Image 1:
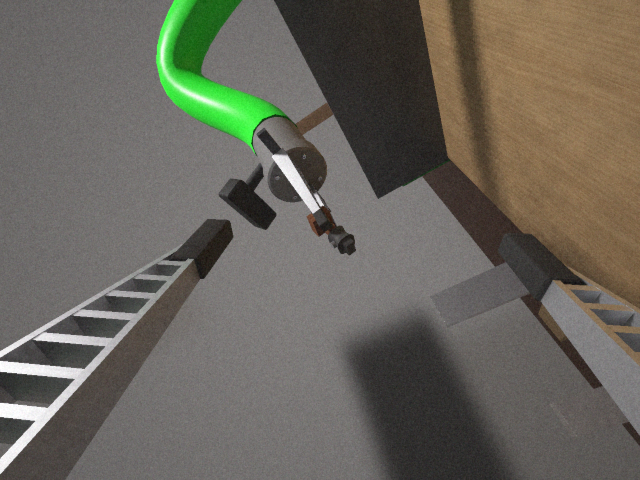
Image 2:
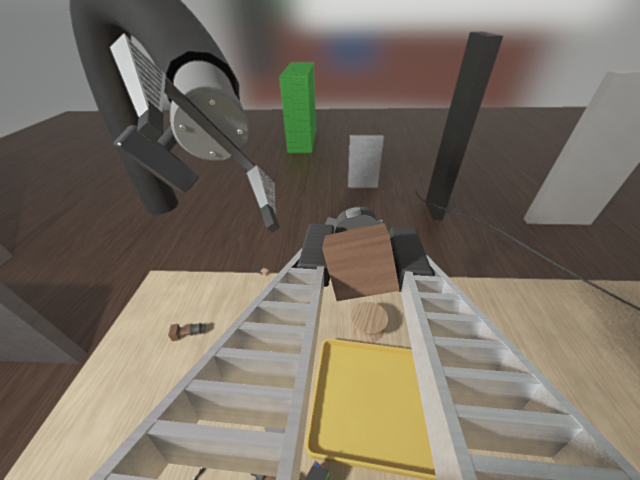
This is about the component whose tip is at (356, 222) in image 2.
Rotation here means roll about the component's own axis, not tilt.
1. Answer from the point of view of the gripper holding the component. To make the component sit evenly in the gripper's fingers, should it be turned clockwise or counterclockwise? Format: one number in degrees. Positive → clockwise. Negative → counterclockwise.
+15

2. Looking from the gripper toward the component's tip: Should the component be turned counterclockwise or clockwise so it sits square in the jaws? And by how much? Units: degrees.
Clockwise, 15°
